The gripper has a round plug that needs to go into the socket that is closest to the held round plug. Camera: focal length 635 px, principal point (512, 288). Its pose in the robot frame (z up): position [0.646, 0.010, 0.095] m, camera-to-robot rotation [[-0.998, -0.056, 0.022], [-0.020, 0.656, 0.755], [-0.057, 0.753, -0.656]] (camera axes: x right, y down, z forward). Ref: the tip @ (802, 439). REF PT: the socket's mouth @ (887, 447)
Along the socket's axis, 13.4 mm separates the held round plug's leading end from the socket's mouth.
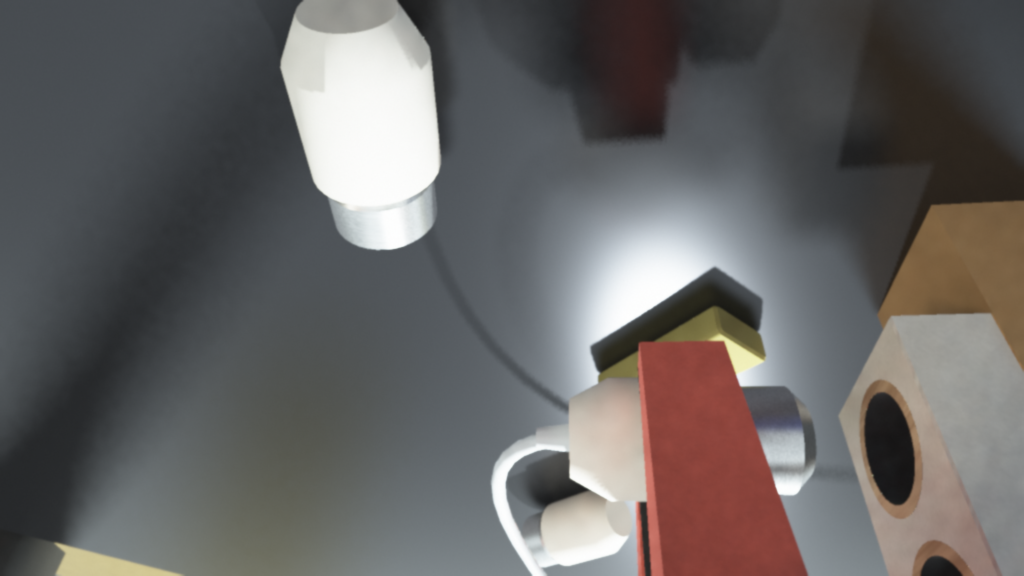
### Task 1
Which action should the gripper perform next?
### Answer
Shift the round plug 1.4 mm down in the image and 0.7 mm towards the camera. Then push it straight in.
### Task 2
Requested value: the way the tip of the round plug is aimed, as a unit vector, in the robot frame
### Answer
[-0.99, -0.11, 0.00]
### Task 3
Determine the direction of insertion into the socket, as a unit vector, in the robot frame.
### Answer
[-0.99, -0.14, 0.00]
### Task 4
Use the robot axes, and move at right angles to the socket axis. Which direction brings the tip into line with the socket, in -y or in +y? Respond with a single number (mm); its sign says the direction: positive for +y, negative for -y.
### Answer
0.1
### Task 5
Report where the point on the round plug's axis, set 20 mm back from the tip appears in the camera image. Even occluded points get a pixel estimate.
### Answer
(684, 438)
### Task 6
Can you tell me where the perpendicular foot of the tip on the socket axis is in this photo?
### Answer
(804, 447)
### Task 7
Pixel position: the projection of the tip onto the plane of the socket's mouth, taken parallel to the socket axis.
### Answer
(884, 438)
